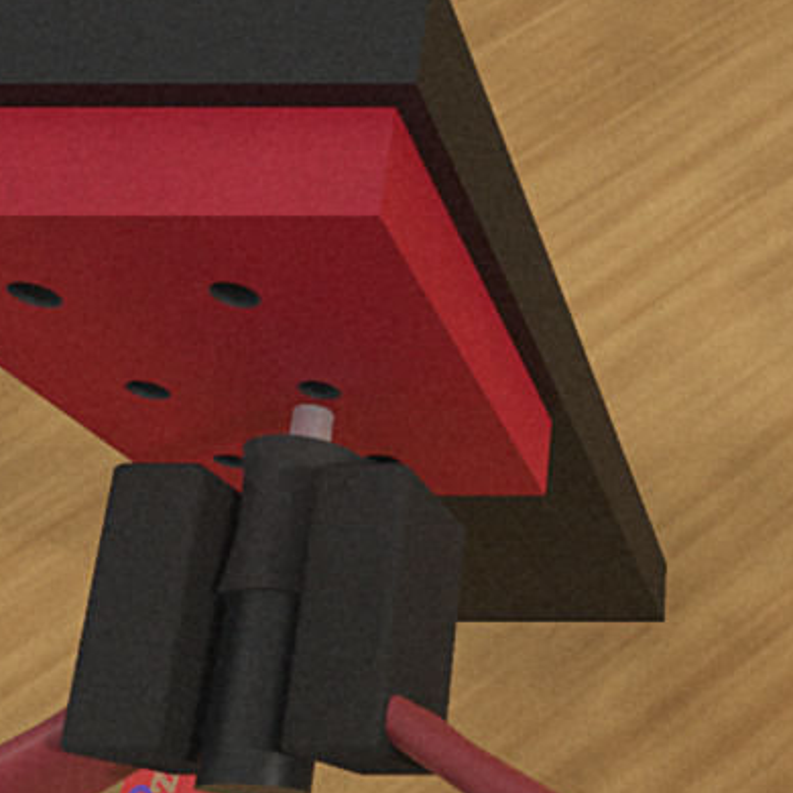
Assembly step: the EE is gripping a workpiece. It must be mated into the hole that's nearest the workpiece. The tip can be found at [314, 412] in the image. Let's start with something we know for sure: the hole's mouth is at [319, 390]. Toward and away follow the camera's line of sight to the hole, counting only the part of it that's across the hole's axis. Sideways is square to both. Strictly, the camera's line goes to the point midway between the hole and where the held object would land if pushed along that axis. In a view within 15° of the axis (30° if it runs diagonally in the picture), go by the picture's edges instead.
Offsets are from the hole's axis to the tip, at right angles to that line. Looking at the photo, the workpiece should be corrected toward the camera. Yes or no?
Yes

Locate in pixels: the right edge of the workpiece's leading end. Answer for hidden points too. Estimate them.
[333, 416]

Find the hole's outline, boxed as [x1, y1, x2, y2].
[297, 380, 341, 399]

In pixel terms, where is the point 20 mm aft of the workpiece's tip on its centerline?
[284, 594]

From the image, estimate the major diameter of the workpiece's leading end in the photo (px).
40 px

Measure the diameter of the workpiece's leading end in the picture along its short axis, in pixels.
15 px

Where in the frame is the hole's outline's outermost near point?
[320, 381]

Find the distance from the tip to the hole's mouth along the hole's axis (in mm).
1.3 mm

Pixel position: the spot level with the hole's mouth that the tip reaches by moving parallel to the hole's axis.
[315, 400]
